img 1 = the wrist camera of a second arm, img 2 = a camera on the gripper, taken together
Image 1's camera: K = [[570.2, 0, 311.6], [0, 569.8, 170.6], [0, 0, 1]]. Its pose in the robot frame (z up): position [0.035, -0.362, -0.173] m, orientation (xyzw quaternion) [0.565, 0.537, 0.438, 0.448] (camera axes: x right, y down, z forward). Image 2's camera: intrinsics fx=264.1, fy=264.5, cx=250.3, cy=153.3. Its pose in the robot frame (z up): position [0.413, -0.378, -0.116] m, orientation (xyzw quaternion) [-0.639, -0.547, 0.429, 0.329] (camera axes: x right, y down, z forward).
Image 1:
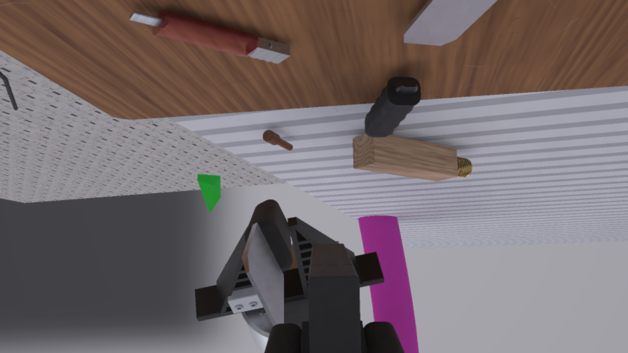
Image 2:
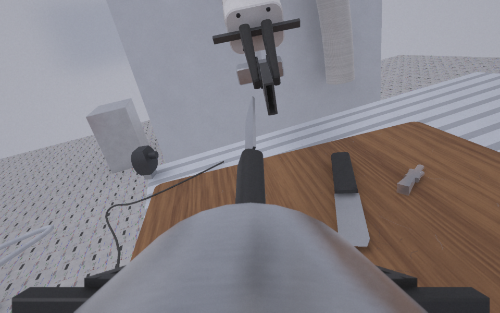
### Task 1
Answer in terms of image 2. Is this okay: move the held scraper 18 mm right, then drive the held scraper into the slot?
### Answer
Not yet. Swing the held scraper's tail end 4° right and 5° closer to the camera, pivoting on its tip. Turn it 25° counterclockwise, as seen from its tail end. Then make that move, and guide it straight in.

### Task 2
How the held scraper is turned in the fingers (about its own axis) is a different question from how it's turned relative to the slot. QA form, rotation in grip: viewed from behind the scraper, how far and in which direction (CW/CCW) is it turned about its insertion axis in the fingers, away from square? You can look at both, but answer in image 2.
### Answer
15° CW
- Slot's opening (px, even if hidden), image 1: [329, 300]
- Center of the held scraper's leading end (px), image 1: [261, 299]
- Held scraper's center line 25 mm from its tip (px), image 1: [264, 277]
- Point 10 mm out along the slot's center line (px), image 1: [329, 293]
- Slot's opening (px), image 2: [270, 99]
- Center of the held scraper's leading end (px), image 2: [250, 104]
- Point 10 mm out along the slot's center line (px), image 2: [272, 104]
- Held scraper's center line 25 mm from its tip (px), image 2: [250, 121]
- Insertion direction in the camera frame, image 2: [-0.04, -0.58, 0.81]
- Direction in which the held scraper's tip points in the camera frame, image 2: [0.00, -0.66, 0.75]
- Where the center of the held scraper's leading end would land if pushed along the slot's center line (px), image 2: [249, 103]
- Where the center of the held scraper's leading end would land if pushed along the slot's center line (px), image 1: [260, 302]

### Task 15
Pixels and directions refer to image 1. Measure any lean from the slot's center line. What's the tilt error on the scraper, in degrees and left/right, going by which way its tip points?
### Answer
4° right
